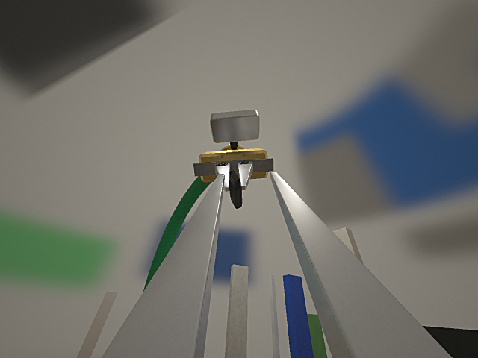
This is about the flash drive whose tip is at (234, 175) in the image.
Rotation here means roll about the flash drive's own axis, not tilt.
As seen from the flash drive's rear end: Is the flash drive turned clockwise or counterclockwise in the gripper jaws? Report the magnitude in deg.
23 degrees clockwise
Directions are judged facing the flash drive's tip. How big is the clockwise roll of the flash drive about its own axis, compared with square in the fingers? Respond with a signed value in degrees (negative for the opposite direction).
-23
